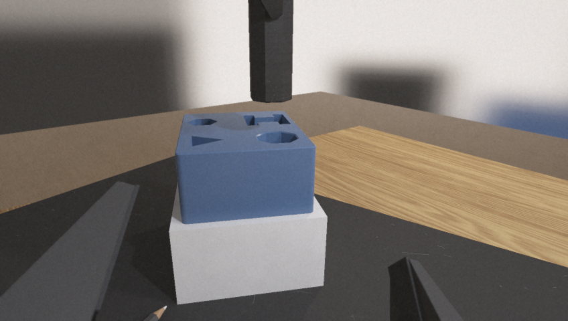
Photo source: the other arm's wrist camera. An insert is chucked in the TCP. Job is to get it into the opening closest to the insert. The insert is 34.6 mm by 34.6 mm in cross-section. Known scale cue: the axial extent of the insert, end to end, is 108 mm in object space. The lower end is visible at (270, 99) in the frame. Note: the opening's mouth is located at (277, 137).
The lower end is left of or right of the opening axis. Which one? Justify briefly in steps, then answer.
Lower end at (270, 99), opening at (277, 137)
Gap along the axis ≈ 34.6 mm
Pushed straight in, it lands at (271, 137)
Its miss has a component of 6.3 px left
Scale that way ≈ 1.11 px/mm
Offset = 6.3 / 1.11 = 5.7 mm
So: left

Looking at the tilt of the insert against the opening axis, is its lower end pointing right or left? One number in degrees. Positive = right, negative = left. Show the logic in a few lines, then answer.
Lower end at (270, 99)
50 mm back along its center line: (270, 38)
If it were straight, that would be at (270, 38)
The difference has a component of 0.0 px left
At about 1.22 px/mm, that's 0.0 / 1.22 = 0.0 mm
Its top leans asin(0.0 / 50) = 0° that way
So: 0

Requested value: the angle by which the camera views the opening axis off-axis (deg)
73 degrees

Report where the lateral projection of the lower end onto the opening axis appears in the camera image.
(277, 98)
